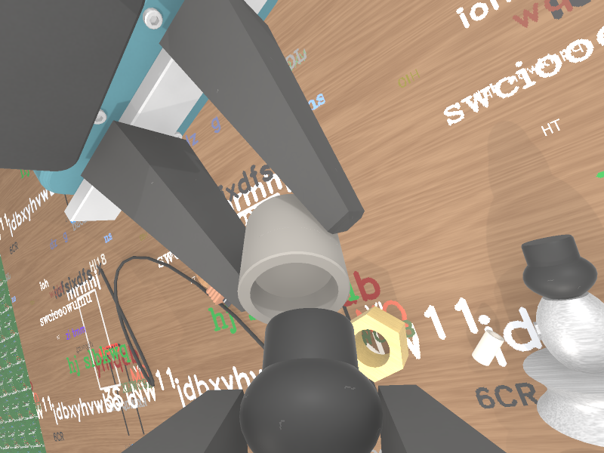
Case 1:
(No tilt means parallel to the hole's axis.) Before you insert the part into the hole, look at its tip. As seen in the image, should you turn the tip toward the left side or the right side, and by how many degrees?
The left side, 4 degrees
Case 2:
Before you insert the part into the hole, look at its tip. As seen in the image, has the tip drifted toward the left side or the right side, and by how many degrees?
The right side, 4 degrees
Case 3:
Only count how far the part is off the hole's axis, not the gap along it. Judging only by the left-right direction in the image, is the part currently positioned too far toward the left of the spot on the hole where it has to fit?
No
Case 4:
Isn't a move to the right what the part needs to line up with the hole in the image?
No
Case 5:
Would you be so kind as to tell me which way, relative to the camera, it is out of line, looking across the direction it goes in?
Away from the camera
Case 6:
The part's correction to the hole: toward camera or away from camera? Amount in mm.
Toward camera, 6.1 mm.
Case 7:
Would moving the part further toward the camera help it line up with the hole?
Yes
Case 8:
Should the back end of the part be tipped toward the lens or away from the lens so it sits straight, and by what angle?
Toward the lens, 11°
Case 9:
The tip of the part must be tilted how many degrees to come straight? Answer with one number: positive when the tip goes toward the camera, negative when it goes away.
-11°
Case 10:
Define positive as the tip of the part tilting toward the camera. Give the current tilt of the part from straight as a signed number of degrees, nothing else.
11
